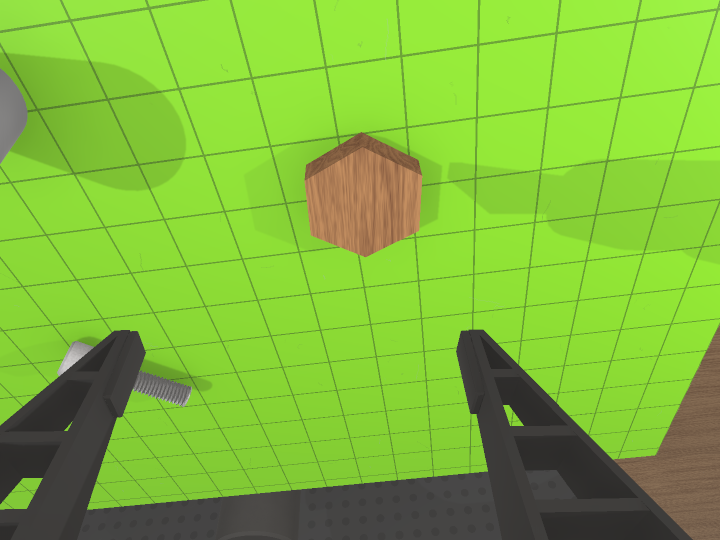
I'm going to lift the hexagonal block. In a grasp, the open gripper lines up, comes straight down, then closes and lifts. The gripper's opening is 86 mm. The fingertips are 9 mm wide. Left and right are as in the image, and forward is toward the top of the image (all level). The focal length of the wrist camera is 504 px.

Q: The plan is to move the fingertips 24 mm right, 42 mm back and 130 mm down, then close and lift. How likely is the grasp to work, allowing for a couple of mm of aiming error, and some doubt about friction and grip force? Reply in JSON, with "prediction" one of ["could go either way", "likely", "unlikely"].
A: {"prediction": "could go either way"}
